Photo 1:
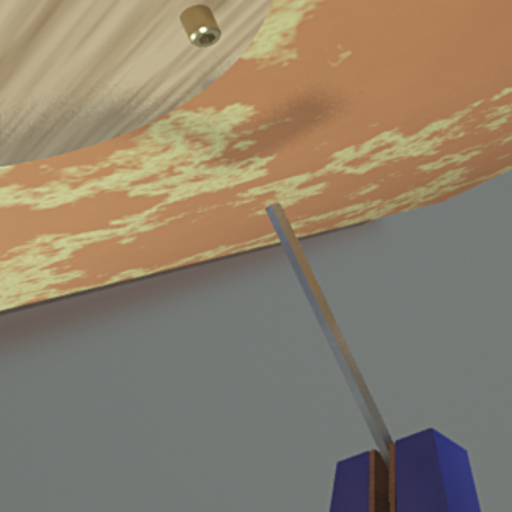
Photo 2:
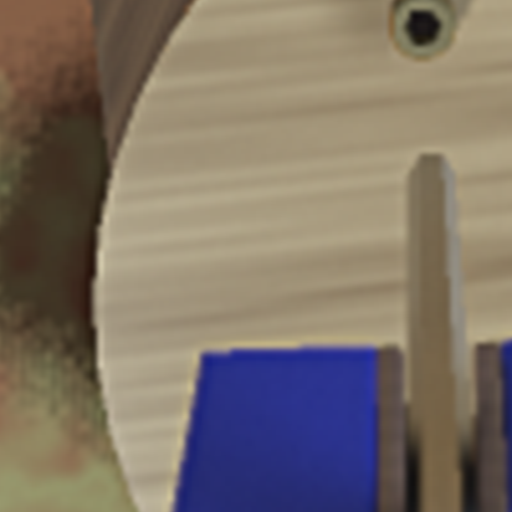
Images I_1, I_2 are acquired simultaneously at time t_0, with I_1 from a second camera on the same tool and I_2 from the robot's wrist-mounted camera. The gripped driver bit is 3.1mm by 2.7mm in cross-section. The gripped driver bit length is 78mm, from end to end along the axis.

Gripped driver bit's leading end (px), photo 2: (431, 173)
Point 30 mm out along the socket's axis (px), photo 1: (278, 188)
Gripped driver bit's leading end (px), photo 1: (272, 205)
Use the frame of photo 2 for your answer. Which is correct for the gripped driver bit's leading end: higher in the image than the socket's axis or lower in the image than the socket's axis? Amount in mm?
3.3 mm lower
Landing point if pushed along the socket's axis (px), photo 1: (191, 35)
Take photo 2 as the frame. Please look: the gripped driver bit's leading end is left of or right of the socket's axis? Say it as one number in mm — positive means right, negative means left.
+0.4
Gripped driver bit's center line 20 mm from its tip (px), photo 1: (322, 310)
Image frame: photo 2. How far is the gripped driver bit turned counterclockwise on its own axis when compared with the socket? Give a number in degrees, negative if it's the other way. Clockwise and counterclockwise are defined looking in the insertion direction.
-4.7
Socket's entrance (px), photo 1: (206, 38)
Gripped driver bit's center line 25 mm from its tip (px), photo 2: (435, 291)
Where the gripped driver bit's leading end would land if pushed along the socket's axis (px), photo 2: (428, 67)
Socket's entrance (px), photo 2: (422, 27)
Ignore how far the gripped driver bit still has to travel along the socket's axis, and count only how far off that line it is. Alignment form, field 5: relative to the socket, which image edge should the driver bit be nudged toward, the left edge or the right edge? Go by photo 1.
Right edge
